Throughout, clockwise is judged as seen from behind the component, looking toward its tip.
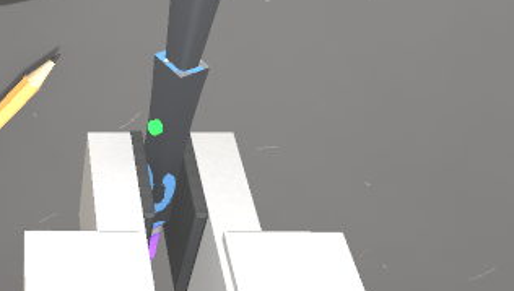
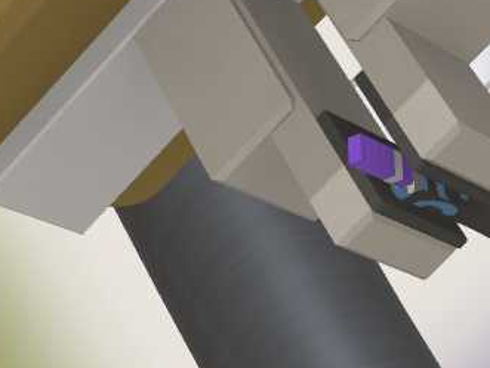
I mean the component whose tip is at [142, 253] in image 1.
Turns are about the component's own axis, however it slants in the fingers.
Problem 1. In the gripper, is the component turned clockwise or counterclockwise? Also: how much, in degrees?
28° counterclockwise
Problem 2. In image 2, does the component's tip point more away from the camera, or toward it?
Toward
